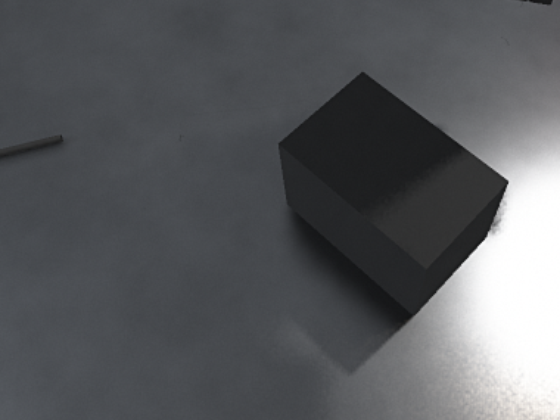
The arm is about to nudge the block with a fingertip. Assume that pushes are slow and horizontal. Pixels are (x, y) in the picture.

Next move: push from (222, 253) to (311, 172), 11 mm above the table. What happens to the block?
It slides, and turns clockwise by about 35° (seen from above).
